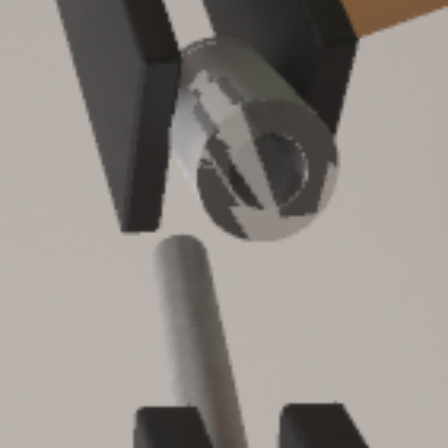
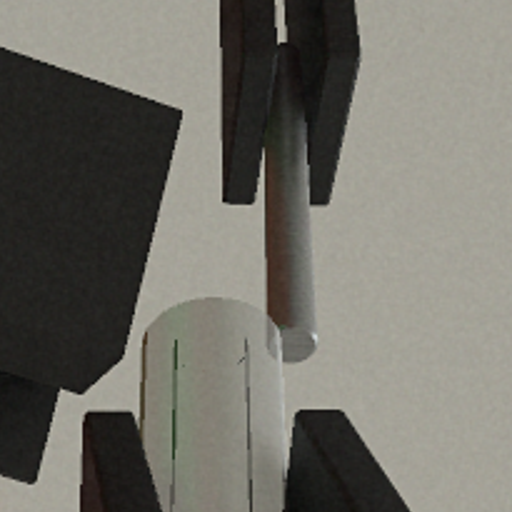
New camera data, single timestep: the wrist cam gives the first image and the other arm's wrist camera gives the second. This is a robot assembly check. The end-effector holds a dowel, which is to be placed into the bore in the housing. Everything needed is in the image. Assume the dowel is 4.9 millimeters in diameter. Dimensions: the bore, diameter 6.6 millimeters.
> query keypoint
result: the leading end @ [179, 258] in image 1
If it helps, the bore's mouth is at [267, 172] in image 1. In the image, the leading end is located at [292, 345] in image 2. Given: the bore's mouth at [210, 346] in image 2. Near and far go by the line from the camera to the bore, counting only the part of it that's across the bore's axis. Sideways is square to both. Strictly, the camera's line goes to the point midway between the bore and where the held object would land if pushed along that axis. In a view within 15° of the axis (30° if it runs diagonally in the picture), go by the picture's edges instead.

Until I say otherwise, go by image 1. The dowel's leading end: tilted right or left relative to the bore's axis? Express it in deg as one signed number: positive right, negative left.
8

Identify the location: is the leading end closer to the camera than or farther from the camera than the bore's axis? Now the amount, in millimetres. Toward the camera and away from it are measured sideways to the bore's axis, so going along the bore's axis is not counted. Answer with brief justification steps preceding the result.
Image 1: leading end at [179, 258], bore at [267, 172]
Image 2: leading end at [292, 345], bore at [210, 346]
Let g be the gap along the axis, d the offset away from image 1's camera, and s the offset to the right in image 1
s ≈ -10.1 mm
In image 1 it looks 1.1 mm out along the axis: 0.32 g + 0.94 d + 0.1 s = 1.1
In image 2 it looks -0.2 mm out along the axis: 0.73 g - 0.53 d + 0.42 s = -0.2
Solving: g = 5.7 mm, d = 0.3 mm
Answer: 0.3 mm farther

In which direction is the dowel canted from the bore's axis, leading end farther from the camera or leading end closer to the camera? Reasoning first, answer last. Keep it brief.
Leading end at [179, 258]
20 mm back along its center line: [201, 382]
If it were straight, that would be at [216, 338]
The difference has a component of 31.0 px farther from the camera
At about 12.17 px/mm, that's 31.0 / 12.17 = 2.5 mm
Its rear end leans asin(2.5 / 20) = 7° that way, so its leading end points closer to the camera
Answer: Closer

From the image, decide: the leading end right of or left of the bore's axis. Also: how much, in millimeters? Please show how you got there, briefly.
Leading end at [179, 258], bore at [267, 172]
Gap along the axis ≈ 5.8 mm
Pushed straight in, it lands at [169, 238]
Its miss has a component of 118.0 px left
Scale that way ≈ 11.7 px/mm
Offset = 118.0 / 11.7 = 10.1 mm
Answer: 10.1 mm left
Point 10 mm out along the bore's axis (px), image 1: [291, 203]
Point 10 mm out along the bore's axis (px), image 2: [210, 268]
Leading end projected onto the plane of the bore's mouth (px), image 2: [294, 391]

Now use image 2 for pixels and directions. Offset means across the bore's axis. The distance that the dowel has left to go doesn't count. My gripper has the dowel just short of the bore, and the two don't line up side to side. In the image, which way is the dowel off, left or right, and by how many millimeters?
Right, 7.4 mm

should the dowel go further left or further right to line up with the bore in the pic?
further left

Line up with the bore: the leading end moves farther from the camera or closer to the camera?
Closer

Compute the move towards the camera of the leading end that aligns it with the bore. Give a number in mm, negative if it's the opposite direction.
6.8
